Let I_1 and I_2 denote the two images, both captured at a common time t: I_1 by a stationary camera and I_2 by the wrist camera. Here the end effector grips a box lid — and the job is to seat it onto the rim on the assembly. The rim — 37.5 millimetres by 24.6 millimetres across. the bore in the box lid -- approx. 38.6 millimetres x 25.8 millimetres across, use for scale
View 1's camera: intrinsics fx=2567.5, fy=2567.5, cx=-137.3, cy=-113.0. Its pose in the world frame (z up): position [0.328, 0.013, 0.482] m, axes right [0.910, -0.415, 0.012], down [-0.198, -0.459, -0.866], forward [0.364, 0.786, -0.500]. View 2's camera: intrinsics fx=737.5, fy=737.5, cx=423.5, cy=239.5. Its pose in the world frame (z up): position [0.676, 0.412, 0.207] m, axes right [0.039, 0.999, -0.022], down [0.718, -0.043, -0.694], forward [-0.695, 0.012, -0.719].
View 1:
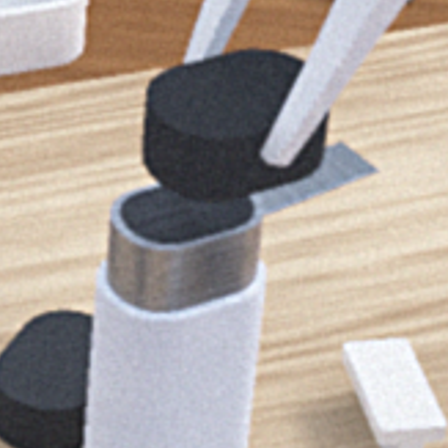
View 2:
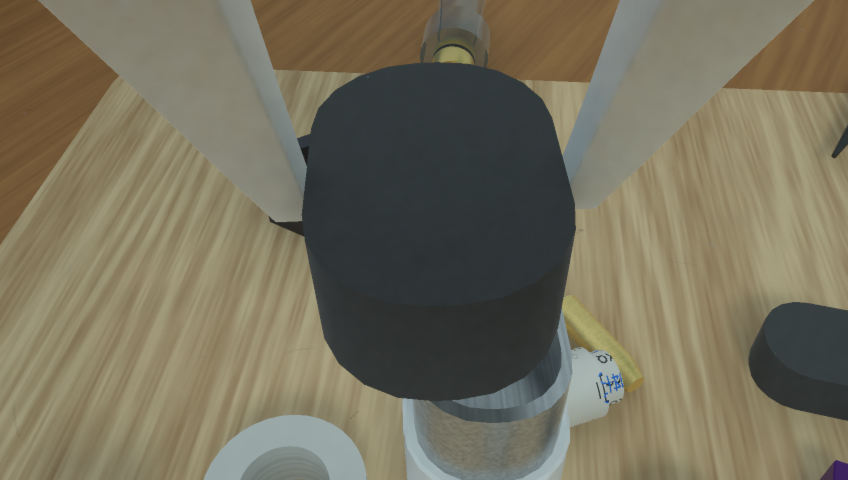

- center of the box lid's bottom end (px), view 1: [232, 155]
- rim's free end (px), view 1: [187, 210]
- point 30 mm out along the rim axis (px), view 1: [197, 105]
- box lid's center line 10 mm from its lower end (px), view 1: [236, 119]
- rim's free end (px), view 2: [486, 318]
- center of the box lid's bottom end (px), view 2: [436, 263]
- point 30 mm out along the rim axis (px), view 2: [495, 176]
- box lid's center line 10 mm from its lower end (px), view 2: [435, 209]
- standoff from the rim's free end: 19.7 mm
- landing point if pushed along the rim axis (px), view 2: [437, 348]
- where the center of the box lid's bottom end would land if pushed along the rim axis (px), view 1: [225, 223]
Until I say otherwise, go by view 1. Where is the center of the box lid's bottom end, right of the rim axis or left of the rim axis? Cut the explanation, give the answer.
right
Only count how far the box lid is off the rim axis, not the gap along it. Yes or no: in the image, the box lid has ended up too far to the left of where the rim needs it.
No
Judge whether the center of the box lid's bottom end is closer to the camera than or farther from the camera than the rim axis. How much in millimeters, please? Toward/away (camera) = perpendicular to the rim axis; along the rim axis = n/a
3.5 mm closer
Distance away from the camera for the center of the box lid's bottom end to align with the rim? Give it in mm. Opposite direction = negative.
3.5
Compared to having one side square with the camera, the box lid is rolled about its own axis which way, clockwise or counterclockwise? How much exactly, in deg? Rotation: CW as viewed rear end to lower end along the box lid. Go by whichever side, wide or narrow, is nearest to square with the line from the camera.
35 degrees counterclockwise
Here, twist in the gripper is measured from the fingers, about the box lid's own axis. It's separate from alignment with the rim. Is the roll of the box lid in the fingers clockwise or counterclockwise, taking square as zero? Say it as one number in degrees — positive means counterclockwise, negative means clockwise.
0
